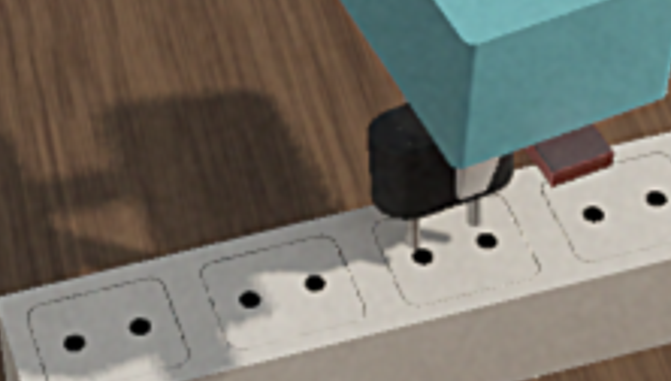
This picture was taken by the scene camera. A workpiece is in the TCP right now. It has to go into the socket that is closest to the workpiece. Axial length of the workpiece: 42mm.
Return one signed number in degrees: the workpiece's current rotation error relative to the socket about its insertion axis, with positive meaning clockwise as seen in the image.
-6

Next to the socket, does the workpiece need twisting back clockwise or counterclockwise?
clockwise

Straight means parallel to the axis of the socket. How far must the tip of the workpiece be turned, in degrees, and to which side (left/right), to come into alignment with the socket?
7 degrees, left

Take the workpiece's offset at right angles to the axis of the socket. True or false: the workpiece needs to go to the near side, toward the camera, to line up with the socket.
False

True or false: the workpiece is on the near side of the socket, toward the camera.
True

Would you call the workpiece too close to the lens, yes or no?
Yes

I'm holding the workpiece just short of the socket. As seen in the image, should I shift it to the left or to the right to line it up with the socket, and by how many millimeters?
To the right, 3 mm

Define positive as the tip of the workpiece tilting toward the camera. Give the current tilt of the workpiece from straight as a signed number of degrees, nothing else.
9
